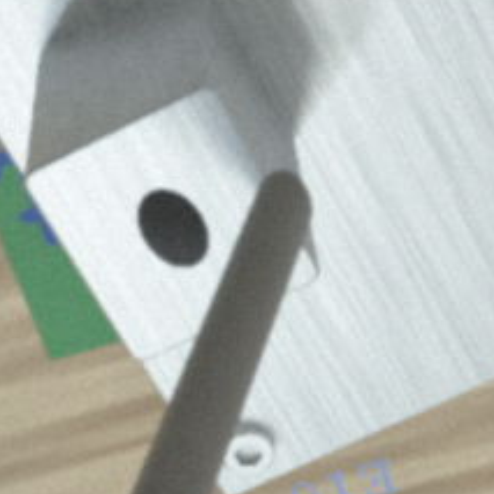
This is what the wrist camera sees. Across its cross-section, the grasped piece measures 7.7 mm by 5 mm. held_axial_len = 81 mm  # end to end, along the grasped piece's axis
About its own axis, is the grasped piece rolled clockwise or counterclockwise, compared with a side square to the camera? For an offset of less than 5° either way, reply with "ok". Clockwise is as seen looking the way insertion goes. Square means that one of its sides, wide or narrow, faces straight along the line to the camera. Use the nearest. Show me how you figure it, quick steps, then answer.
Across its tip, its midline runs from (255, 201) to (313, 209)
Square to the camera, that would run from (256, 194) to (312, 216)
So it's rolled about 16° counterclockwise
=> counterclockwise
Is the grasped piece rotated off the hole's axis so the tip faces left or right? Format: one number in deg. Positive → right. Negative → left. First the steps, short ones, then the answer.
Tip at (284, 205)
30 mm back along its center line: (194, 436)
If it were straight, that would be at (316, 394)
The difference has a component of 125.7 px left
At about 14.21 px/mm, that's 125.7 / 14.21 = 8.8 mm
Its tail end leans asin(8.8 / 30) = 17° that way, so its tip points right
=> +17
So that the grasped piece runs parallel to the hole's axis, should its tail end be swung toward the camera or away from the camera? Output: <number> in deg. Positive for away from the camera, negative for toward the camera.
-7
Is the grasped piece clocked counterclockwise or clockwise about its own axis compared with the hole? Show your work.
Across its tip, its midline runs from (255, 201) to (313, 209)
Matched to the hole, that would run from (258, 213) to (310, 197)
So it's rolled about 29° clockwise
=> clockwise
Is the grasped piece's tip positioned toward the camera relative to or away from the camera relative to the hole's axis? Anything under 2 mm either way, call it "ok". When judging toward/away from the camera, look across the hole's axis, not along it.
toward
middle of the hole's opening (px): (173, 228)
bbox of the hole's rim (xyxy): [136, 188, 209, 268]
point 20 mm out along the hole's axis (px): (178, 345)
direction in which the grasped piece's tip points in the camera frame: [0.28, -0.53, 0.80]
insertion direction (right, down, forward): [0.00, -0.41, 0.91]
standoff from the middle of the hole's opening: 4.2 mm
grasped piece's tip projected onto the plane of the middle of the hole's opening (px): (280, 184)
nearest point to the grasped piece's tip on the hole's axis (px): (174, 250)
